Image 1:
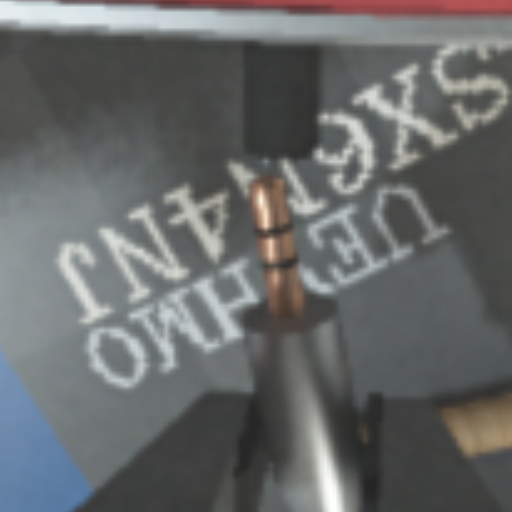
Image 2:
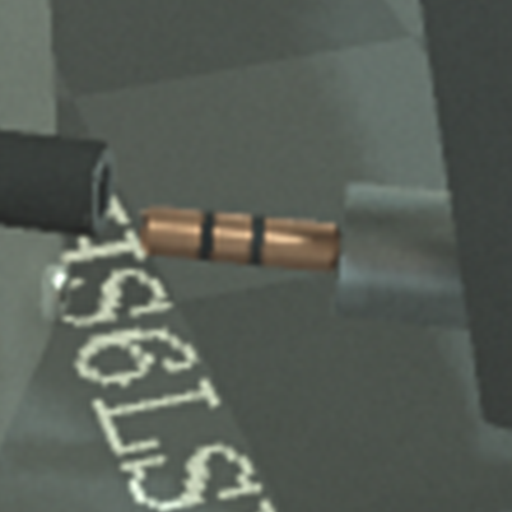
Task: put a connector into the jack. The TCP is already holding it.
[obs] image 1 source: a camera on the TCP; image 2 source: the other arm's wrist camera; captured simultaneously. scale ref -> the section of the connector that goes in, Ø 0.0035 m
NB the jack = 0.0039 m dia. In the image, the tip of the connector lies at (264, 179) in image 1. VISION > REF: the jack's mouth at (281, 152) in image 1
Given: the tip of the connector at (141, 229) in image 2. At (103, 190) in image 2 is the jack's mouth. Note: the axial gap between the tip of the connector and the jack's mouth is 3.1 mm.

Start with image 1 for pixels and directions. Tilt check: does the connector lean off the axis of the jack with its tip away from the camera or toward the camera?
Toward
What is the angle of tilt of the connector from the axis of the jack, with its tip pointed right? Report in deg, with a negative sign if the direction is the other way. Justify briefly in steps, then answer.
Tip at (264, 179)
30 mm back along its center line: (316, 451)
If it were straight, that would be at (264, 464)
The difference has a component of 52.0 px right
At about 10.17 px/mm, that's 52.0 / 10.17 = 5.1 mm
Its back end leans asin(5.1 / 30) = 10° that way, so its tip points left
Final answer: -10
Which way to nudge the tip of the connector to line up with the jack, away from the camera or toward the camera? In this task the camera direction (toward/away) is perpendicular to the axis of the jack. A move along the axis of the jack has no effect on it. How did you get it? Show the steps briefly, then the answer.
Image 1: tip at (264, 179), jack at (281, 152)
Image 2: tip at (141, 229), jack at (103, 190)
Let g be the gap along the axis, d the offset away from image 1's camera, and s the offset to the right in image 1
s ≈ -1.5 mm
In image 1 it looks 2.5 mm out along the axis: 0.97 g - 0.25 d = 2.5
In image 2 it looks 2.5 mm across the axis (down is positive): 0.87 d - 0.49 s = 2.5
Solving: g = 3.1 mm, d = 2.0 mm
Final answer: Toward
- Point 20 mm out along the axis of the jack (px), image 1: (279, 353)
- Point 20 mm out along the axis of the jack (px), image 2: (382, 224)
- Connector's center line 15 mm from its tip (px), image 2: (353, 250)
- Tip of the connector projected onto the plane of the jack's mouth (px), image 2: (98, 224)
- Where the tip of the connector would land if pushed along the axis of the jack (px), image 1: (265, 147)
